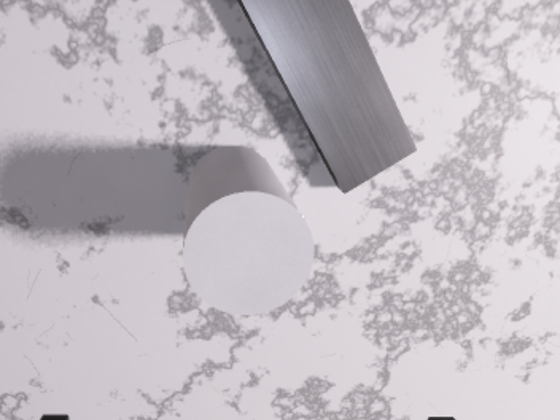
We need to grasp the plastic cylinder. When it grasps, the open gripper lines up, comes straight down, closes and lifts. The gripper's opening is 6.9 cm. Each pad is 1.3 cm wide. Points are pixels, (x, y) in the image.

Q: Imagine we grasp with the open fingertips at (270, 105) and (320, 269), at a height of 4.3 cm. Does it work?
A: No
